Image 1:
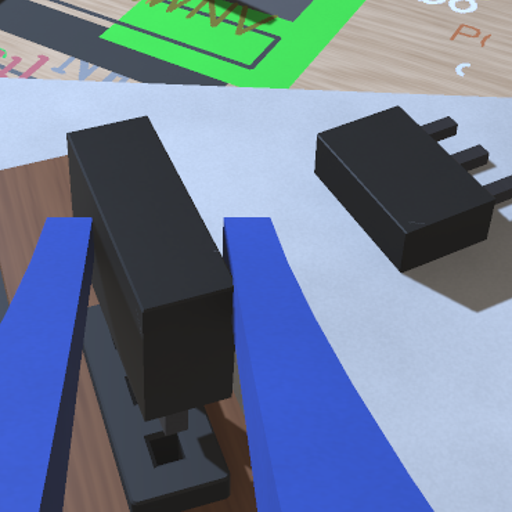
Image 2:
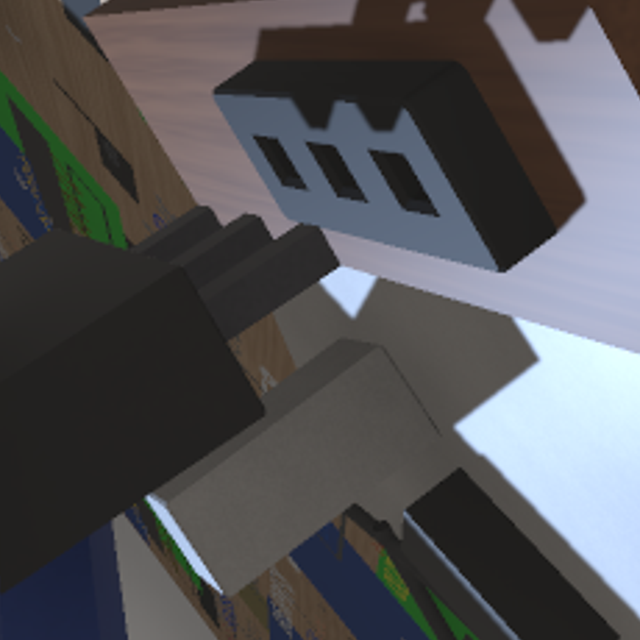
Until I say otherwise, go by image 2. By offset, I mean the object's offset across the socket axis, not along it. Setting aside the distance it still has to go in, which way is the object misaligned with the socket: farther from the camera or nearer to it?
Nearer
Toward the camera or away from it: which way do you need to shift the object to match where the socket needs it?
Away
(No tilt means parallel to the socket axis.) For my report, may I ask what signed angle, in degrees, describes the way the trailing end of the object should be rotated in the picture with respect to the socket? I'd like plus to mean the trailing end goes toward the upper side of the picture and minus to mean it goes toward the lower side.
-2°
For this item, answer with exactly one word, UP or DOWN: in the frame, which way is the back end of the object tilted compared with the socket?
UP
